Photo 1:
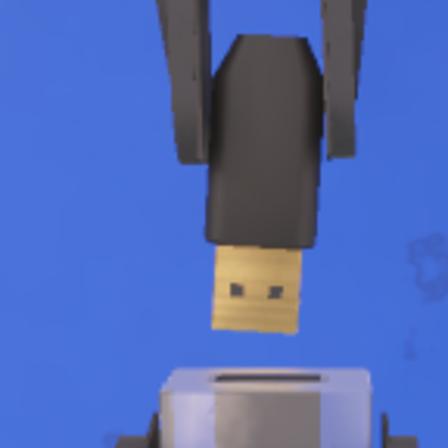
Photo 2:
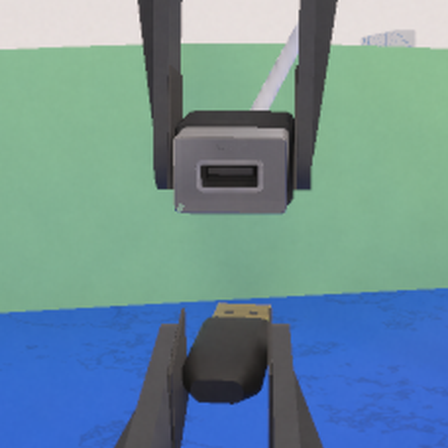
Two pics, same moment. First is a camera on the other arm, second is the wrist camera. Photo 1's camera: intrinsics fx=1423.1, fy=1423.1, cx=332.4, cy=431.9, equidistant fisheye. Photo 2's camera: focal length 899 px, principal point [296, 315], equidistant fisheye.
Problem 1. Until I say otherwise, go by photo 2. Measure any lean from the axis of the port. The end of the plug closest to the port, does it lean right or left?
It leans right.
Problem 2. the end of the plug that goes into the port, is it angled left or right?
right
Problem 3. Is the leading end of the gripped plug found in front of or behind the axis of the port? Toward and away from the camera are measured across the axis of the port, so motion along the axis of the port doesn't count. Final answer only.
behind
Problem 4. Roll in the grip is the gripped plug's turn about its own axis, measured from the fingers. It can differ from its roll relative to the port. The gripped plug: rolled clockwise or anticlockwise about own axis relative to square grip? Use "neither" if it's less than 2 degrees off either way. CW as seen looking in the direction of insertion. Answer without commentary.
neither
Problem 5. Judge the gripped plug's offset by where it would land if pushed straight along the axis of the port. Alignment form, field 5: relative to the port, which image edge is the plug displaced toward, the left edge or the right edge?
Right edge
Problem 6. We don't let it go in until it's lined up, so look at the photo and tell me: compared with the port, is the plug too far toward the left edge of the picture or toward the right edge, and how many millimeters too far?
Toward the right edge, 10 mm
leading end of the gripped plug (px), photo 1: [255, 329]
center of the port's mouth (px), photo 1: [268, 378]
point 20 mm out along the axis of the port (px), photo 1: [266, 211]
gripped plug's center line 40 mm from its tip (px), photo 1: [271, 44]
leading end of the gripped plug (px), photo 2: [244, 313]
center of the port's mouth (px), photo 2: [229, 175]
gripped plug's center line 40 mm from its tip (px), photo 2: [217, 389]
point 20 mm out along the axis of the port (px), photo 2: [221, 197]
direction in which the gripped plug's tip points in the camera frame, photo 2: [0.07, -0.35, 0.94]
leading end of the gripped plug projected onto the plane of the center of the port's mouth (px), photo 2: [245, 310]
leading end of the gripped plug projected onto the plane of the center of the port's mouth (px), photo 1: [255, 343]
